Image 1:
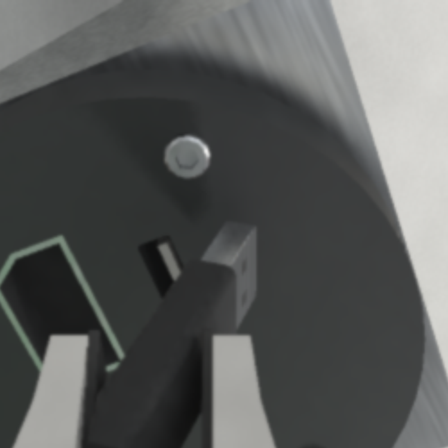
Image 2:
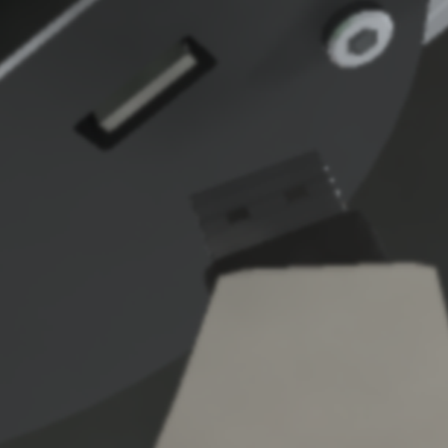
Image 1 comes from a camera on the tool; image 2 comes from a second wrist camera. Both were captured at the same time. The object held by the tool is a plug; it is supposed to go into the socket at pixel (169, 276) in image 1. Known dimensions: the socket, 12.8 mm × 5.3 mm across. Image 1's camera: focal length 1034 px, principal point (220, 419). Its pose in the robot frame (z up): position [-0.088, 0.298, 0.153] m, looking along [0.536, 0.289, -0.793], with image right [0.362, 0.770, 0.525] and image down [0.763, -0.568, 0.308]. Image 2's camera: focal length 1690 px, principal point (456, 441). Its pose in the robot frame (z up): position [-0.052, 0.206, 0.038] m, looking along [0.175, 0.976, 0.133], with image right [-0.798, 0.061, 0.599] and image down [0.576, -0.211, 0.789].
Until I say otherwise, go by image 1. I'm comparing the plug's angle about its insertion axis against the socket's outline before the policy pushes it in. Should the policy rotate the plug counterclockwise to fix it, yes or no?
Yes.
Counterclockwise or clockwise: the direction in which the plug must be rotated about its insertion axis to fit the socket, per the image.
counterclockwise
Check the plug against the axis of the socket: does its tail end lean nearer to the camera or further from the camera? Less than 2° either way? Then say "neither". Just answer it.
further
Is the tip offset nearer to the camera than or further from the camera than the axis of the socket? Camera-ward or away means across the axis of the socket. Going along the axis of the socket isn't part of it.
nearer
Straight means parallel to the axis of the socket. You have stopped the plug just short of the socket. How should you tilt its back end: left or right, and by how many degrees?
Right, 20°
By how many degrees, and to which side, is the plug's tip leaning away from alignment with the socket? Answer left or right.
20 degrees, right
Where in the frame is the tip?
(241, 258)
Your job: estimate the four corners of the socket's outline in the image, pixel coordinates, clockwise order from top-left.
(136, 246), (168, 234), (201, 305), (169, 316)
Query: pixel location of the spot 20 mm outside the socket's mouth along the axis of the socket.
(165, 343)
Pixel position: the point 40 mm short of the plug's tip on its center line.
(132, 438)
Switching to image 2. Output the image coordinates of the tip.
(259, 191)
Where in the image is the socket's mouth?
(146, 94)
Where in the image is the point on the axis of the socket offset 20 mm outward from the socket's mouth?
(244, 269)
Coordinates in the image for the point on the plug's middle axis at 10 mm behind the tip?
(286, 252)
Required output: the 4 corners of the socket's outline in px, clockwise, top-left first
(70, 128), (188, 33), (220, 62), (105, 153)
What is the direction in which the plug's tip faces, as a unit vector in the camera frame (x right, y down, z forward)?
[-0.31, -0.62, 0.72]
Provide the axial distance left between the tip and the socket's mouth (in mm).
6.0 mm
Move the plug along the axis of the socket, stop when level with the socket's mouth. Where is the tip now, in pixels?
(231, 143)
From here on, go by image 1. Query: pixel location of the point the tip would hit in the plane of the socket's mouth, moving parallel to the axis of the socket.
(240, 240)
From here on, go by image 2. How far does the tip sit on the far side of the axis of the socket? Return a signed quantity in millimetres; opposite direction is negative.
11.3
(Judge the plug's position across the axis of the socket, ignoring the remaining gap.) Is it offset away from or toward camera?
Away
